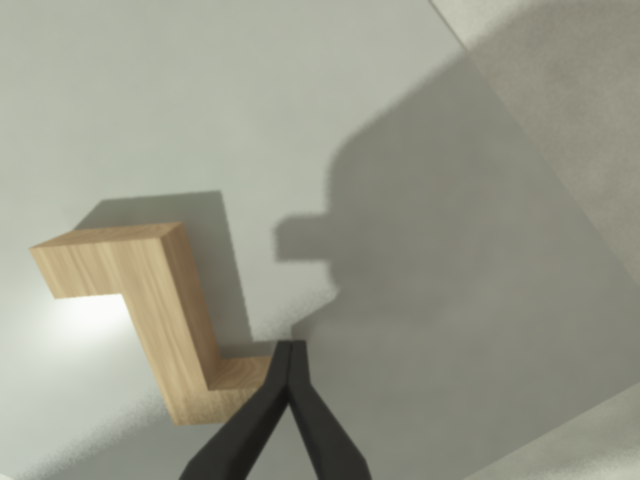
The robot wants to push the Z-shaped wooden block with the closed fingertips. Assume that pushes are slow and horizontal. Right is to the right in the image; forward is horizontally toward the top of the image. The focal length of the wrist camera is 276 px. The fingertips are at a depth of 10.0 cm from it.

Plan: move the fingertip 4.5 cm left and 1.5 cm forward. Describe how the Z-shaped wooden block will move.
It slides along with almost no turn.

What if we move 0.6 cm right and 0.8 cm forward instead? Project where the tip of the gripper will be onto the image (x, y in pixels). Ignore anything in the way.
(310, 333)

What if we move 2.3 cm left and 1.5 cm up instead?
(215, 390)
